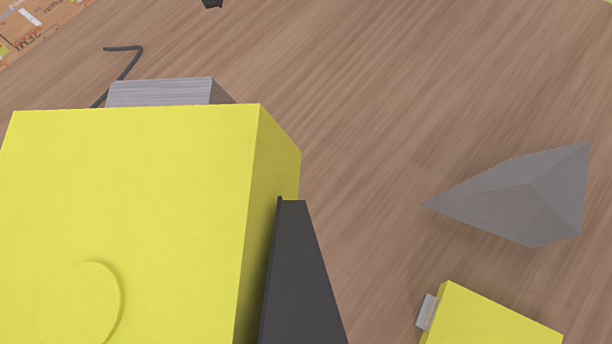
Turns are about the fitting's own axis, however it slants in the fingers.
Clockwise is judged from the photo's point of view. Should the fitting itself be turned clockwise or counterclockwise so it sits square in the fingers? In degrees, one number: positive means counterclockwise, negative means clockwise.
-8

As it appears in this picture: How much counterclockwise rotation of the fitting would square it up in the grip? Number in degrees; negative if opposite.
-8

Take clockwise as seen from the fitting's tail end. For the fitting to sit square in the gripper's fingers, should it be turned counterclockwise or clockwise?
Clockwise
